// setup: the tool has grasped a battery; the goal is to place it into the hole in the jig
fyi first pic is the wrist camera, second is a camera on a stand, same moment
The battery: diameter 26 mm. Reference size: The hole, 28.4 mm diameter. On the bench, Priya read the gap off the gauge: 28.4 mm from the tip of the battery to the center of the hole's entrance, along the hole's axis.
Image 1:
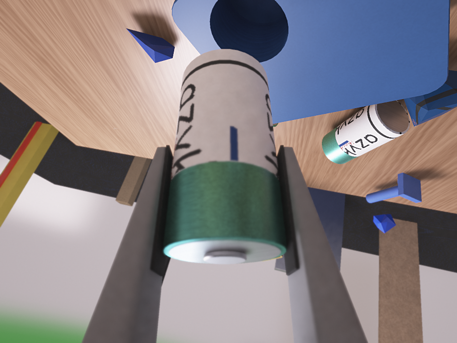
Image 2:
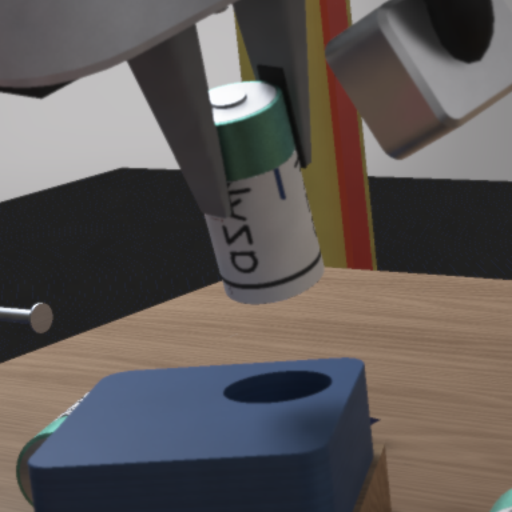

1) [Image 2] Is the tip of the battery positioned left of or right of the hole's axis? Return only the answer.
Right
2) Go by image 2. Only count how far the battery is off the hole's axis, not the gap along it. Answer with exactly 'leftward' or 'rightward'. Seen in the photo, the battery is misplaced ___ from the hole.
rightward
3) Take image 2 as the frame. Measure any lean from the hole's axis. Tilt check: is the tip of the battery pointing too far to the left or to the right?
right
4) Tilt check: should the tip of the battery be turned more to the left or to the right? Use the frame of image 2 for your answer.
left
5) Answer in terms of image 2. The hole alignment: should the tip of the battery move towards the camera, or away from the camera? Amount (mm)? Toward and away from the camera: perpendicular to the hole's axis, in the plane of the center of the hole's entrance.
Away, 1 mm
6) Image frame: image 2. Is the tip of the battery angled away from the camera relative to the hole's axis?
Yes
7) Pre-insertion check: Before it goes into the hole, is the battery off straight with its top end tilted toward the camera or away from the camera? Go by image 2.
Its top end is tilted 13° toward the camera.
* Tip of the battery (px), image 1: (225, 86)
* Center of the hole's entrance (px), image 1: (248, 30)
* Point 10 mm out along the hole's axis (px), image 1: (242, 50)
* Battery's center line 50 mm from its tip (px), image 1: (225, 254)
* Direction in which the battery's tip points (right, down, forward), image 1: [-0.01, -0.87, 0.49]
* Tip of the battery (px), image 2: (274, 279)
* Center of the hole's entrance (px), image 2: (277, 386)
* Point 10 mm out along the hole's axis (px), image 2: (273, 349)
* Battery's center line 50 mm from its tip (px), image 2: (229, 102)
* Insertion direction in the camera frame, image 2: [0.10, 0.98, 0.19]
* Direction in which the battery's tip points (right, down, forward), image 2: [0.20, 0.89, 0.42]
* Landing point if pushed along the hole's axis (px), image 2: (286, 386)
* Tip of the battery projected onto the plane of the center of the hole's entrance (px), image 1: (244, 25)
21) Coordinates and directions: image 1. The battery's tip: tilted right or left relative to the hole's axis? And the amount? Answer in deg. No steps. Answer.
Left, 13°
